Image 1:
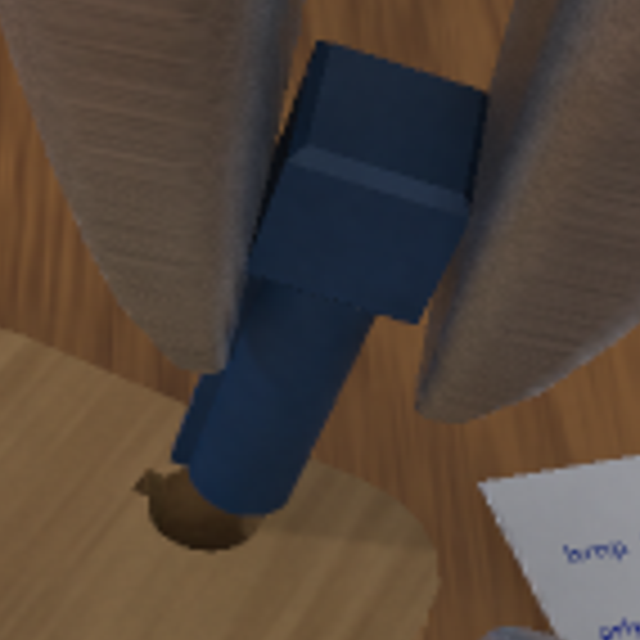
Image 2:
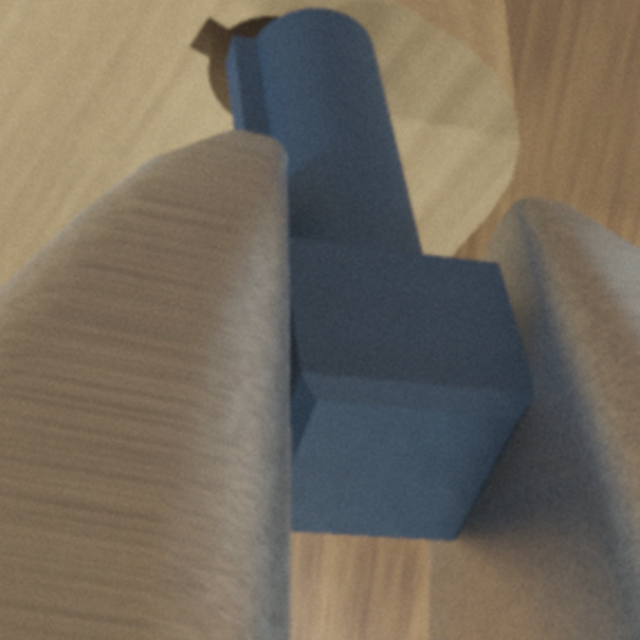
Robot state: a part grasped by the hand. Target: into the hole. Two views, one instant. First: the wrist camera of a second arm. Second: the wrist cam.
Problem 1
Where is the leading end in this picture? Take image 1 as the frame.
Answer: [240, 473]
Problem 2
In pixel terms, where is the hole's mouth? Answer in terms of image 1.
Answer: [205, 508]
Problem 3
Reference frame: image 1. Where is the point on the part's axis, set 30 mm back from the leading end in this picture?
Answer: [351, 219]
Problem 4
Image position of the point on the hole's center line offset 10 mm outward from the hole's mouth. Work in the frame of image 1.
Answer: [217, 425]
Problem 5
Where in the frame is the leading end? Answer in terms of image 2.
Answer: [311, 62]
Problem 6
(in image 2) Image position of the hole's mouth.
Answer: [273, 74]
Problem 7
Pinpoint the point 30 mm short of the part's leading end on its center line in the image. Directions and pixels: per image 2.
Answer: [365, 350]
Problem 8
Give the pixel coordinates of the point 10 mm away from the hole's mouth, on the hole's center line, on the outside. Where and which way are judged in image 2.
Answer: [264, 146]
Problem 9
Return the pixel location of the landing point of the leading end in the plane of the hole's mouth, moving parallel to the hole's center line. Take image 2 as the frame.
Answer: [313, 49]
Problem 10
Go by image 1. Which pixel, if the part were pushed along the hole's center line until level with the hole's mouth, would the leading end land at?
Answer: [238, 488]
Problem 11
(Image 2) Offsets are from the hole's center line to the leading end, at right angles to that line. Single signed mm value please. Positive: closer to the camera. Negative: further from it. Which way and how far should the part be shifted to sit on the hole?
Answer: -2.7
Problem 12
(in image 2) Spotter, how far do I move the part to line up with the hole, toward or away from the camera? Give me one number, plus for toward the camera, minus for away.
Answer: -2.7 mm
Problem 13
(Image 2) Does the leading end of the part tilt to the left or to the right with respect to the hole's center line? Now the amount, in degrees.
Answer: left, 10°
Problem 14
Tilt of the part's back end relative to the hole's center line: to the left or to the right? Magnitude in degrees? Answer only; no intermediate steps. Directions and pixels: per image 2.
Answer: right, 10°
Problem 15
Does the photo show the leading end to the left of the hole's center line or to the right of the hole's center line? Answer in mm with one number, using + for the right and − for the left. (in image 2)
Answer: 2.8
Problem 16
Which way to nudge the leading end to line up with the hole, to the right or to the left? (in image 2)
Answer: left
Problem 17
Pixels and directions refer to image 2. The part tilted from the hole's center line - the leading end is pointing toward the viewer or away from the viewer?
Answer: toward
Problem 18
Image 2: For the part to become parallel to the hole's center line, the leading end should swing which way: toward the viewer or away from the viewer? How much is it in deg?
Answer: away, 4°
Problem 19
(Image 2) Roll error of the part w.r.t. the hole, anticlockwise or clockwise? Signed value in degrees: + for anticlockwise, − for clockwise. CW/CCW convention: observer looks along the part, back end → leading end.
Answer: 18
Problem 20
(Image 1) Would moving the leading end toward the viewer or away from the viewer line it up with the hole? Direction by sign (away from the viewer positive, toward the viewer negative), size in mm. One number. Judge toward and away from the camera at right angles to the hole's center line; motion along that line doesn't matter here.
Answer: -2.9
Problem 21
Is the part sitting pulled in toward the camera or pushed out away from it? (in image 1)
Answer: Pushed out away from the camera, 2.9 mm.
